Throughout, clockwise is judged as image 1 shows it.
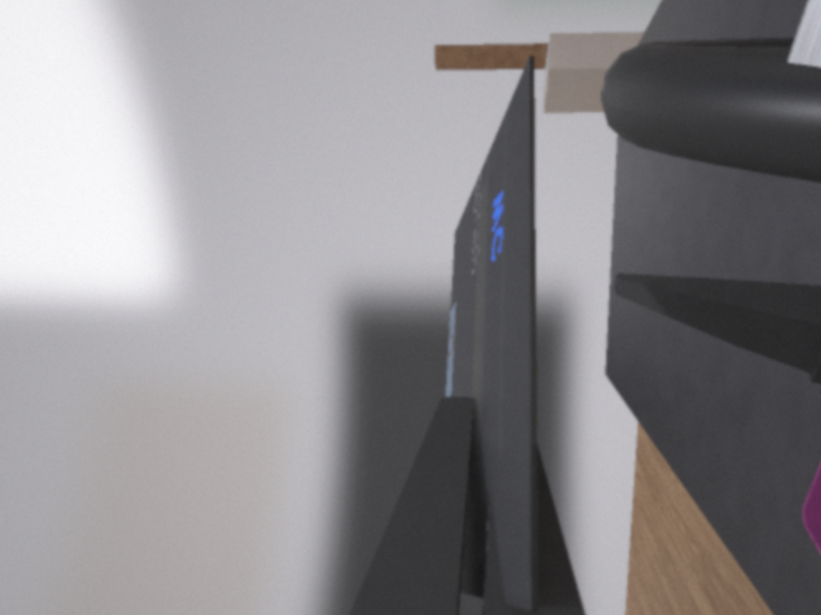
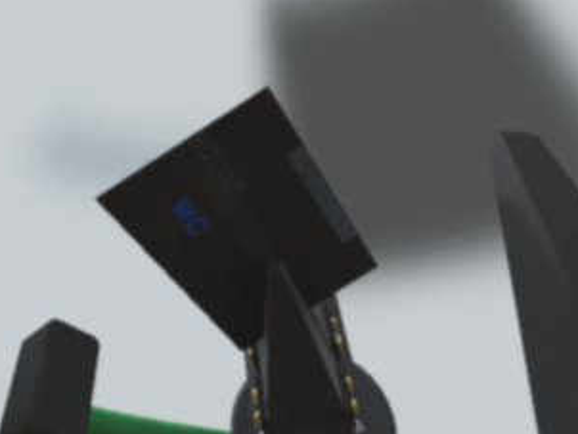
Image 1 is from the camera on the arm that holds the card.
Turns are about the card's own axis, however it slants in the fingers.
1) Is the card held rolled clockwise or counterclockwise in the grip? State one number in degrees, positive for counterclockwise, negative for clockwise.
-15
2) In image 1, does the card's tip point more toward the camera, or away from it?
Away
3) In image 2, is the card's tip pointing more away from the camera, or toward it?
Toward
